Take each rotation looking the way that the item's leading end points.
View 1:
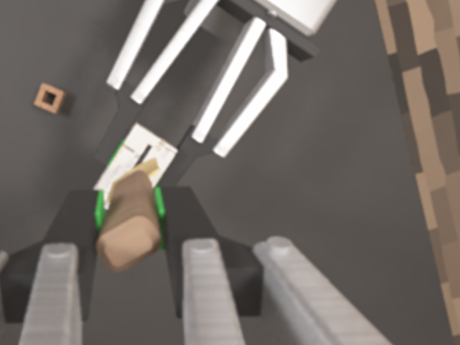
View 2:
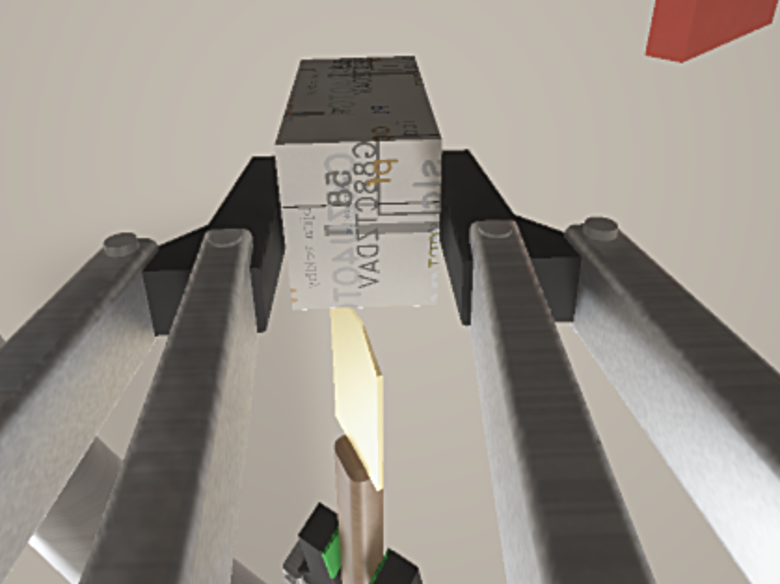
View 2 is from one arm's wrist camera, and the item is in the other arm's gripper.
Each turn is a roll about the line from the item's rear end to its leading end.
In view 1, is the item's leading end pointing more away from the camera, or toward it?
Away
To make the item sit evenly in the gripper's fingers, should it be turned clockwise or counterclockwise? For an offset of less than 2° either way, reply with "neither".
Clockwise
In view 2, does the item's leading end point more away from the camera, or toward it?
Toward
